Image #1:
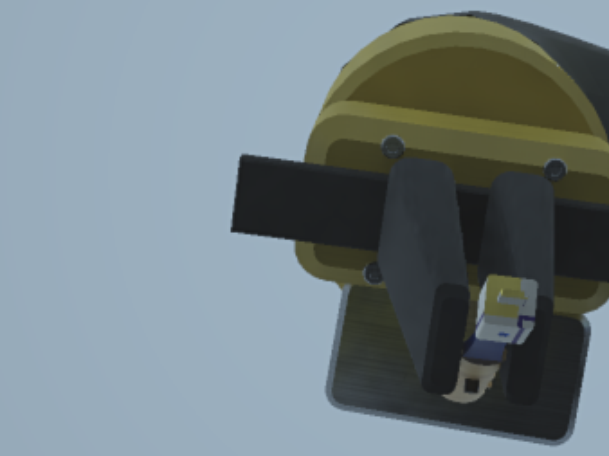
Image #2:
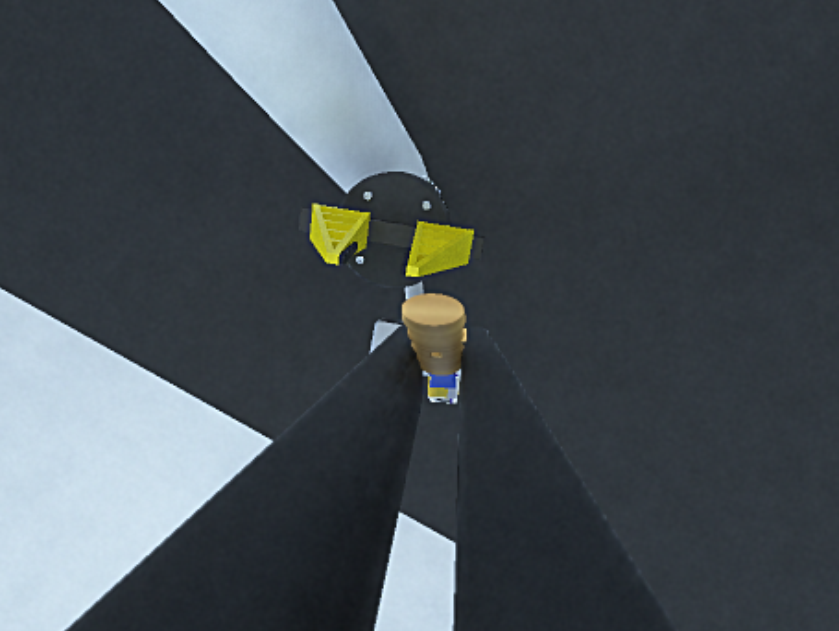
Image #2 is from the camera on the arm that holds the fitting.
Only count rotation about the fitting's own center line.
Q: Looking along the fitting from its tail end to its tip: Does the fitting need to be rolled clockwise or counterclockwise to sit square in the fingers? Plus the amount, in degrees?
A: 0 degrees
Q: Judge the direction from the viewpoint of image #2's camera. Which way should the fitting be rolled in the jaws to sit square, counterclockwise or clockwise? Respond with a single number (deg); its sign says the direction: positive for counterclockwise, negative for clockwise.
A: 0
